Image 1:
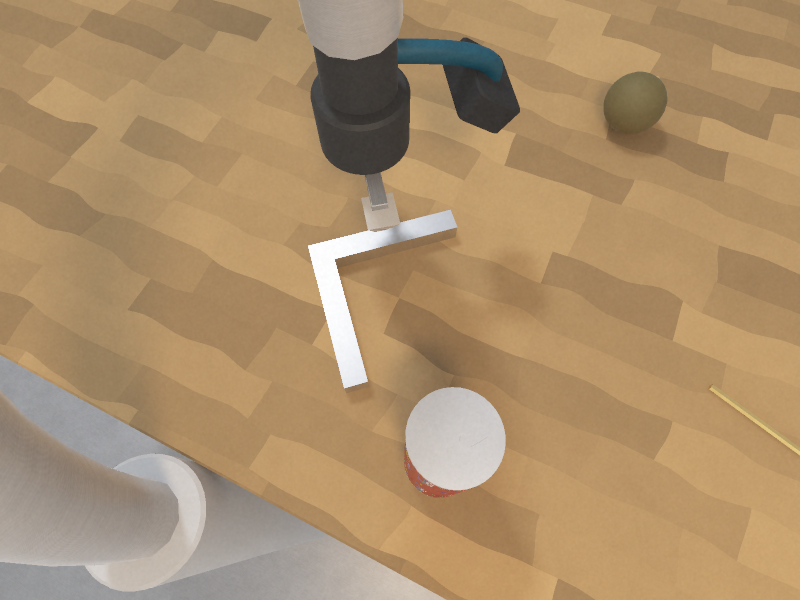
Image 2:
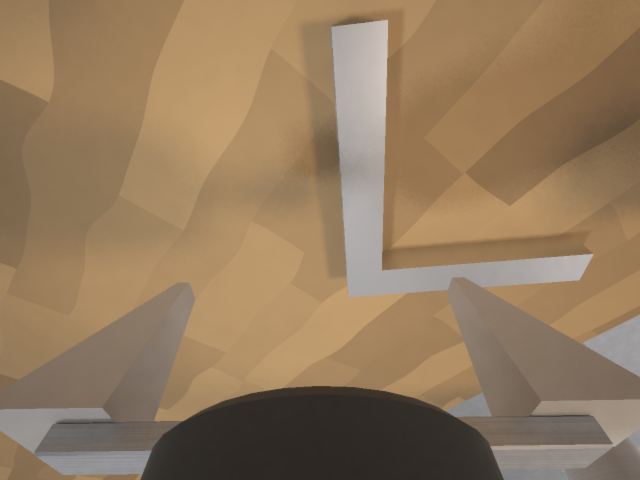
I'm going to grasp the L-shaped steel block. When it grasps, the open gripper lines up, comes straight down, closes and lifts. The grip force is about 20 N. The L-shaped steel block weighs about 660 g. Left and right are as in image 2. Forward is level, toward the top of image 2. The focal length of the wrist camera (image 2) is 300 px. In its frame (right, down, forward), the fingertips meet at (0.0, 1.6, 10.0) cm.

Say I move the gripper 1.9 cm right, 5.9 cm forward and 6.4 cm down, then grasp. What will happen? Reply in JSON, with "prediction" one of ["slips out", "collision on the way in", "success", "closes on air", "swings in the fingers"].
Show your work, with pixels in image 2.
Open fingertips: (259, 67) and (477, 61)
Their height above the table: 0.7 cm
Way in: clear.
The fingers overlap it by 1.1 cm from their tips.
Width at the pads: 1.9 cm
Once gripped, the pads press on it head-on.
Weight: about 660 g
Center of mass: (418, 227), 8.4 cm horizontally from the middle of where it's gripped
That's more twist than the pads can resist.
Answer: {"prediction": "swings in the fingers"}

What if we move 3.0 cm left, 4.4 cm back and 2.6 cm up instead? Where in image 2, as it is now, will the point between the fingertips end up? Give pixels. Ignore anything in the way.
(235, 430)

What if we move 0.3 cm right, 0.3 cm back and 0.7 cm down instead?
(329, 280)
